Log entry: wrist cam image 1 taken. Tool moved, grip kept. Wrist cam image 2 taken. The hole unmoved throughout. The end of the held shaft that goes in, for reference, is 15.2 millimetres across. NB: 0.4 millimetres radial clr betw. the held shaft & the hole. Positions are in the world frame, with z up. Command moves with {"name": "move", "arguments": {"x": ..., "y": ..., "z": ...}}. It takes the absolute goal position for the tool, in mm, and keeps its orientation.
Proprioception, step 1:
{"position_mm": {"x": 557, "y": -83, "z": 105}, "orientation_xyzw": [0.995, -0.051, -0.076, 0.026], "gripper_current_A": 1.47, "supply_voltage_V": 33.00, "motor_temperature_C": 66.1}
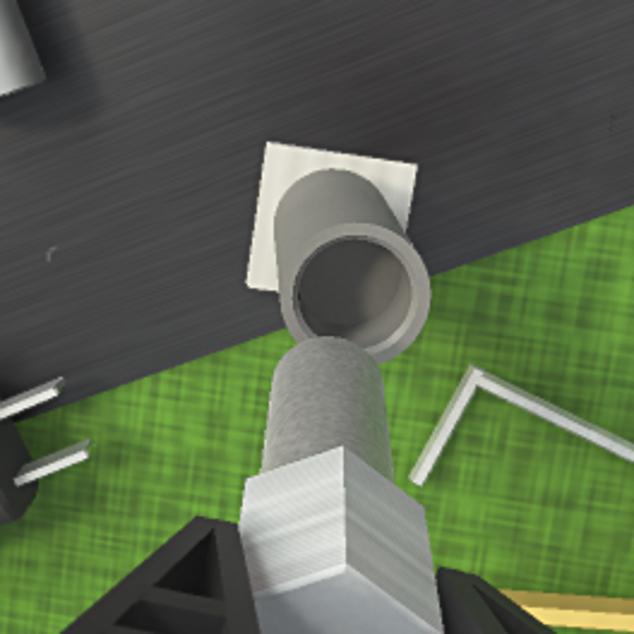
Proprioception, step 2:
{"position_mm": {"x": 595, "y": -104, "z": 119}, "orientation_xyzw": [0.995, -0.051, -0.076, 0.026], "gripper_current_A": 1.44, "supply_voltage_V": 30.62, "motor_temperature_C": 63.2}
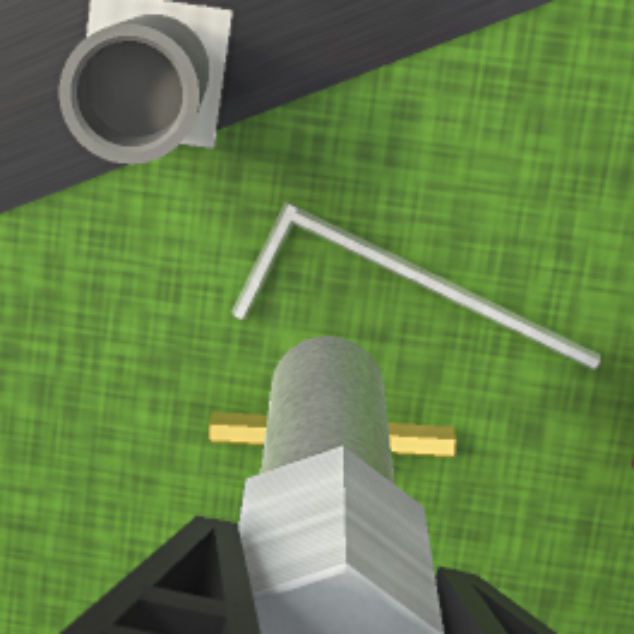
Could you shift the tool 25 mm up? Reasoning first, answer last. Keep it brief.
Now at {"x": 595, "y": -104, "z": 119}
Move by {"x": 0, "y": 0, "z": 25}
x: 595 + 0 = 595
y: -104 + 0 = -104
z: 119 + 25 = 144
So: {"name": "move", "arguments": {"x": 595, "y": -104, "z": 144}}
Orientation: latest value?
[0.995, -0.051, -0.076, 0.026]
